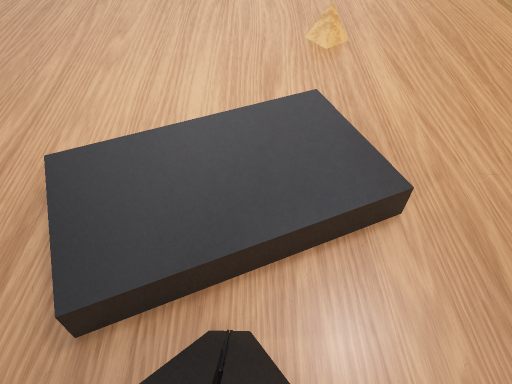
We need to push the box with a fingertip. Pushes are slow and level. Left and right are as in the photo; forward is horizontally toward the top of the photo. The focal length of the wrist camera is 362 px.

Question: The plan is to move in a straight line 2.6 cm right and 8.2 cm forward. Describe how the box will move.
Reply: It slides, and turns counterclockwise by about 20° (seen from above).

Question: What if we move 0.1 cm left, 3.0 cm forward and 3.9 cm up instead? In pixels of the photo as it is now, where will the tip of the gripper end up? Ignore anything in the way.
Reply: (225, 223)

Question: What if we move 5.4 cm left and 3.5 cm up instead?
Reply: (60, 302)
